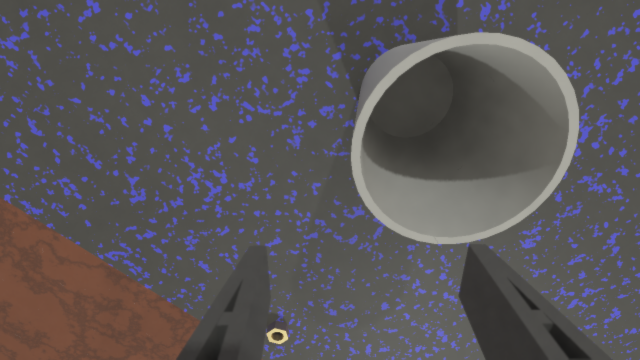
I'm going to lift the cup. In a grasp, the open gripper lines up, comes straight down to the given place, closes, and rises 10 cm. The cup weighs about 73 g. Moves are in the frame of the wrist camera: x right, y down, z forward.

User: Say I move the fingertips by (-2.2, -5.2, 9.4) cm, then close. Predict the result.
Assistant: A finger hits the cup on the way in.

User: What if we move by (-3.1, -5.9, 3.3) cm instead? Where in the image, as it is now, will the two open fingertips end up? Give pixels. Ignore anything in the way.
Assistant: (184, 62) and (325, 60)

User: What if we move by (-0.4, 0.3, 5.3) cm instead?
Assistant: (276, 245) and (396, 245)
